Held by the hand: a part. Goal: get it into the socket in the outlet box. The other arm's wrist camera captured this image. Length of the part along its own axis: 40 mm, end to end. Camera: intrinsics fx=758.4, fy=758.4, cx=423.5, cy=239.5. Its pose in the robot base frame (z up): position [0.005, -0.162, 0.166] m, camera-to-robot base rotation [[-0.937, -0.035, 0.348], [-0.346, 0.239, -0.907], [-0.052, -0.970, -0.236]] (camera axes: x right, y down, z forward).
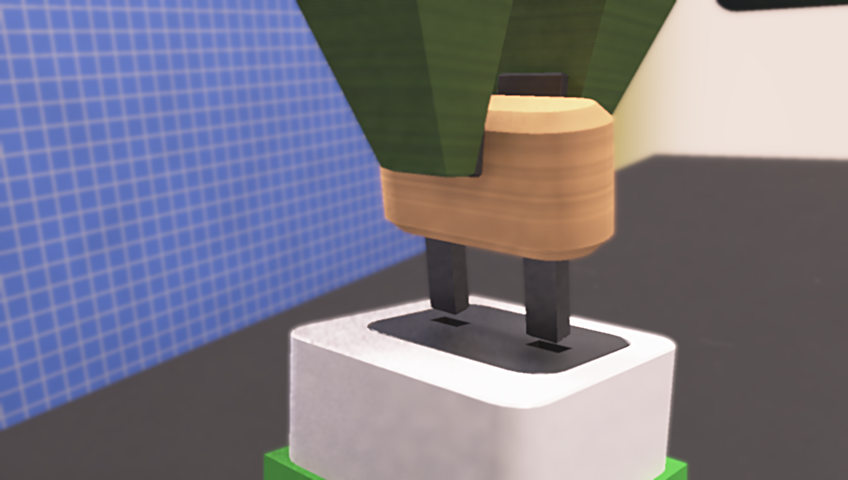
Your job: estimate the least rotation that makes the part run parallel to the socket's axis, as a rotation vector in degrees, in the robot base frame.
[12, -3, 0]

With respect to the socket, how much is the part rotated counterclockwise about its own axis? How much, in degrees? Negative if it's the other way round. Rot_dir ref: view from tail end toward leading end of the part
0

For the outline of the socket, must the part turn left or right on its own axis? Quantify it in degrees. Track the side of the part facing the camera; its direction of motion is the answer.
0°

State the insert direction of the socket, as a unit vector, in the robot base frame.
[0.05, 0.12, -0.99]

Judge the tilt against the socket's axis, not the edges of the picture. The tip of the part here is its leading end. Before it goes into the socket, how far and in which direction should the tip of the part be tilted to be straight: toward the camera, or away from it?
11° toward the camera

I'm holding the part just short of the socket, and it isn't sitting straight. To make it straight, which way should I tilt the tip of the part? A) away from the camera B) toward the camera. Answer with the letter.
B

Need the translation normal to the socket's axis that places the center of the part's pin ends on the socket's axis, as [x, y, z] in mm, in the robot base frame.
[-0.2, 0.1, 0.0]
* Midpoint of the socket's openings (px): (496, 333)
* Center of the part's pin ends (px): (496, 322)
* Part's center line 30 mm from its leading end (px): (487, 158)
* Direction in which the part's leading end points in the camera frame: [0.08, 0.95, 0.31]
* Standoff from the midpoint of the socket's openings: 2.0 mm
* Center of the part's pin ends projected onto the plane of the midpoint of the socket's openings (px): (496, 333)
